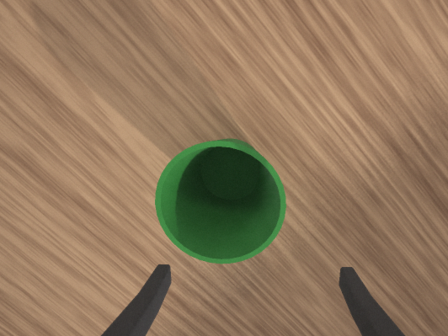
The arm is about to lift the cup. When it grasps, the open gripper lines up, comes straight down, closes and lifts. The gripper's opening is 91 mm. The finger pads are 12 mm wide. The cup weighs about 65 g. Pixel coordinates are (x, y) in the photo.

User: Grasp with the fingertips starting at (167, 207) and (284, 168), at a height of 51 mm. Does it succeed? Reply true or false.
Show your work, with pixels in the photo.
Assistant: Way in: clear.
The fingers overlap it by 33 mm from their tips.
Width at the pads: 78 mm
Once gripped, the pads press on it about 5° from head-on.
Weight: about 65 g
Center of mass: (226, 184), 3 mm horizontally from the middle of where it's gripped
The pads can hold that.
Answer: true
